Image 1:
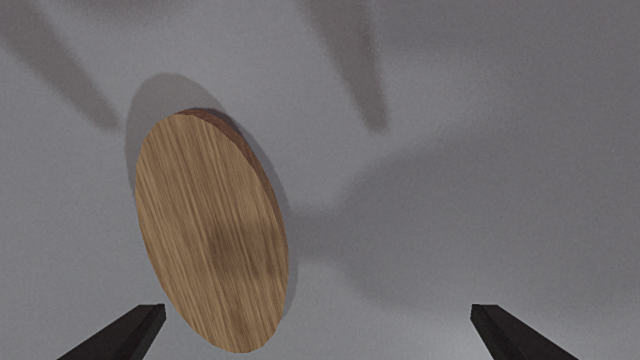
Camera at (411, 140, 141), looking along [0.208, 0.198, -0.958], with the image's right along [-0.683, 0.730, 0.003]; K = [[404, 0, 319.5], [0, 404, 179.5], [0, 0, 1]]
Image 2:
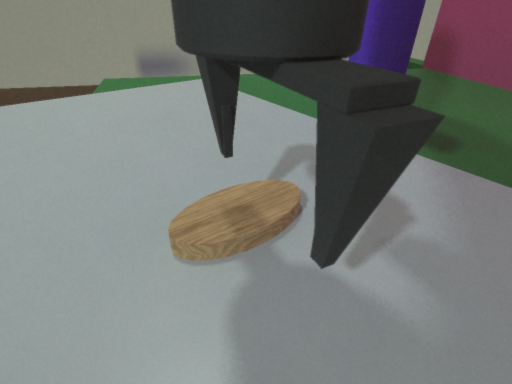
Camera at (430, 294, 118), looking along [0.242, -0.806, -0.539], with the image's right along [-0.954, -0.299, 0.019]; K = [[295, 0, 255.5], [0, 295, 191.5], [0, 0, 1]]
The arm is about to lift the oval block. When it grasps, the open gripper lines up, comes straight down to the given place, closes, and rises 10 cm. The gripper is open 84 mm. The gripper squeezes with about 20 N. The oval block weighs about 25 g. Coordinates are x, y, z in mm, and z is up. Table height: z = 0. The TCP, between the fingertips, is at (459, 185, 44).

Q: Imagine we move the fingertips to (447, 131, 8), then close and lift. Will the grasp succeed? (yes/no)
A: no
